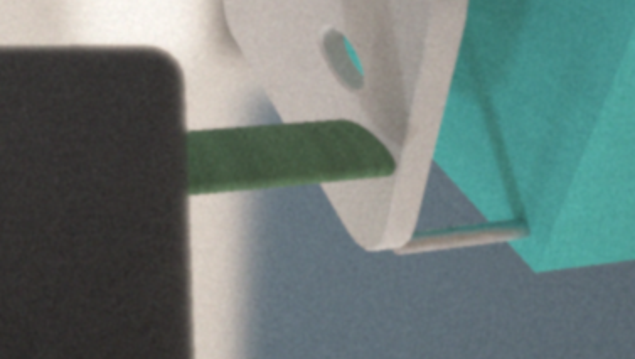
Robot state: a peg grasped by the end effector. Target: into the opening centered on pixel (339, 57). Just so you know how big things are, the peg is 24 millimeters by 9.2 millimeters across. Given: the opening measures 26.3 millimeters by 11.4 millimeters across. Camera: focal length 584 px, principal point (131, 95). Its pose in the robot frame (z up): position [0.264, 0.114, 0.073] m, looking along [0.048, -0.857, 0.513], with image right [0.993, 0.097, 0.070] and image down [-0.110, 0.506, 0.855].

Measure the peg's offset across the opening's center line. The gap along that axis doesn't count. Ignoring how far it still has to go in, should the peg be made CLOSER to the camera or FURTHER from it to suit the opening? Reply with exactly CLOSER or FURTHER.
FURTHER
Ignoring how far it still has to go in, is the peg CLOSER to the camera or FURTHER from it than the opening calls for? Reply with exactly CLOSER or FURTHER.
CLOSER
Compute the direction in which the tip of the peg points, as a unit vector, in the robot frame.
[0.99, -0.10, 0.12]
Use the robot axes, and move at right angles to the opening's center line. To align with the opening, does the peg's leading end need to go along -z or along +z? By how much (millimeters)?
7.0 mm -z
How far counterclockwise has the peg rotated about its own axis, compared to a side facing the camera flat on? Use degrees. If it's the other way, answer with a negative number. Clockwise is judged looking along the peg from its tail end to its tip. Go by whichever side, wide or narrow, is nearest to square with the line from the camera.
-25.6
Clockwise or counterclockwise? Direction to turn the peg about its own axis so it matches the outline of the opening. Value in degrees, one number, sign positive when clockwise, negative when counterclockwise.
+12.0
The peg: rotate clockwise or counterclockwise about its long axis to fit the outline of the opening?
Clockwise
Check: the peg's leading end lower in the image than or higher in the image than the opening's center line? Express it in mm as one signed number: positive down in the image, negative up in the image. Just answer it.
+21.2
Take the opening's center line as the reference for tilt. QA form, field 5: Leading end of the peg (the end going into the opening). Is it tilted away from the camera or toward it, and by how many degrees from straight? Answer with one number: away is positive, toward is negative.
8.5°
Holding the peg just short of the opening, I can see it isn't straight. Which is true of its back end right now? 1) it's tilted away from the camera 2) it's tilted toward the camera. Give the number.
2
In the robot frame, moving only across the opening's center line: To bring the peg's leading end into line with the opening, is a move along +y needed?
No
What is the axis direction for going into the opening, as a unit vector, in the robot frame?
[1.00, 0.00, 0.00]
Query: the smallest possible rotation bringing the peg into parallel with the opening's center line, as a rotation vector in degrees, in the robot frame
[0, 7, 6]
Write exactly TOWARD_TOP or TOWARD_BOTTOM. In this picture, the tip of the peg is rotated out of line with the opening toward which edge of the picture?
TOWARD_BOTTOM
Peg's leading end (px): (365, 145)
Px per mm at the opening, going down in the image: 3.9
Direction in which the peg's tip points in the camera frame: [0.98, -0.06, 0.19]
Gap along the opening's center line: 4.8 mm
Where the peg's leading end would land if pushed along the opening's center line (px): (387, 143)
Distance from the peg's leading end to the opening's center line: 28.6 mm
